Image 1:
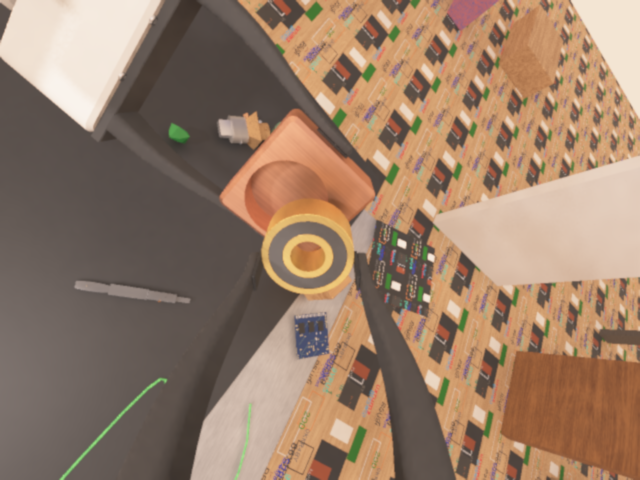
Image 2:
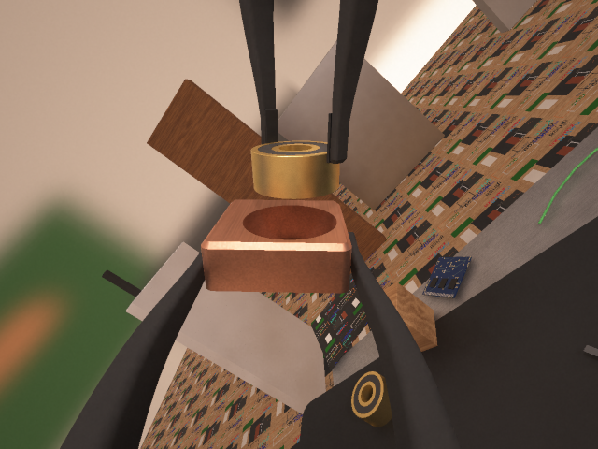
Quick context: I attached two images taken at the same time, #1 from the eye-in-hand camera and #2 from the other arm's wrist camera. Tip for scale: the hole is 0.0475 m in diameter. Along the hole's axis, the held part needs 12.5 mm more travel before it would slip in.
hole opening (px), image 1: (286, 201)
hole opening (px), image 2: (290, 220)
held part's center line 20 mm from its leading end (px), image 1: (307, 256)
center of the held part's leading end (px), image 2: (296, 185)
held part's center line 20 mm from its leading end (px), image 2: (295, 148)
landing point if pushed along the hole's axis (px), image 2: (296, 206)
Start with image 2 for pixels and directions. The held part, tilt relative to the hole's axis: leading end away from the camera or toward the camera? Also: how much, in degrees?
away, 1 degree
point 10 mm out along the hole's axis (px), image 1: (284, 208)
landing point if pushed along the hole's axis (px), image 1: (310, 227)
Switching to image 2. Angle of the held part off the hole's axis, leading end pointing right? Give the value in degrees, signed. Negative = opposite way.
1
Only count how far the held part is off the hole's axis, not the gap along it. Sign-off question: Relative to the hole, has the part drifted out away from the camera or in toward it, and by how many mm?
Out away from the camera, 21 mm
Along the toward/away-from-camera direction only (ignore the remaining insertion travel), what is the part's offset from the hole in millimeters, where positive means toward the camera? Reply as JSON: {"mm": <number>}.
{"mm": -21}
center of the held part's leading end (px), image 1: (309, 237)
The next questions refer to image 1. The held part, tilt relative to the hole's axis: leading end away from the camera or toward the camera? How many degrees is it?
away, 2 degrees
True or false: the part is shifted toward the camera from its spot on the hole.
False
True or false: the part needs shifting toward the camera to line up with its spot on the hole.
True
